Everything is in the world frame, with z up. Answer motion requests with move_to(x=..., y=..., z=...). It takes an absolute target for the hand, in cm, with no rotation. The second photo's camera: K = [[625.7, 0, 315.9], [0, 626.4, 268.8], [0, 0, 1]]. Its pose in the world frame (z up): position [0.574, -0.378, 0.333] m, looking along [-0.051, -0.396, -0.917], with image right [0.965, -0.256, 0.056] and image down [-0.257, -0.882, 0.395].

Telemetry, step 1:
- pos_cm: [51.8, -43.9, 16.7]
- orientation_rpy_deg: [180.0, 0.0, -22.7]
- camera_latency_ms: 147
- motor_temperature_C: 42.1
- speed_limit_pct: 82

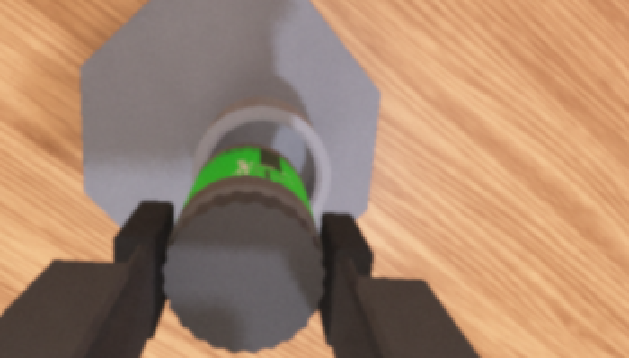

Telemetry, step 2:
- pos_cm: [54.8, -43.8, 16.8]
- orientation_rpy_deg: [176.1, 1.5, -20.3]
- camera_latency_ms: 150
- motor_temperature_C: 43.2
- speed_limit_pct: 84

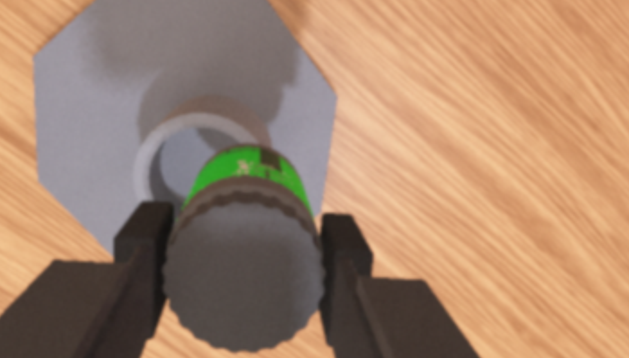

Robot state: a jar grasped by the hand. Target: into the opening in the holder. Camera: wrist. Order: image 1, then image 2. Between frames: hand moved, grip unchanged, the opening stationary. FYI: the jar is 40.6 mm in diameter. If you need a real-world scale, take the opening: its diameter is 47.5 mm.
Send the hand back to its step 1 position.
move_to(x=51.8, y=-43.9, z=16.7)
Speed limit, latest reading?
84%
